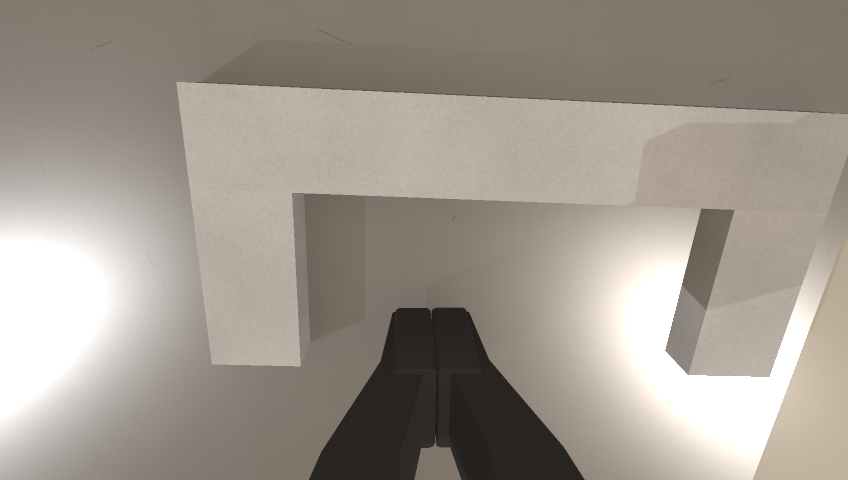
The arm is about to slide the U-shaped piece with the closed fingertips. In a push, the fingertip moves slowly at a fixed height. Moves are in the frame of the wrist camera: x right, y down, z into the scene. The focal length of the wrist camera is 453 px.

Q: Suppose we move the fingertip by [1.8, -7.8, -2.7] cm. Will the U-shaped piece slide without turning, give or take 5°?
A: No
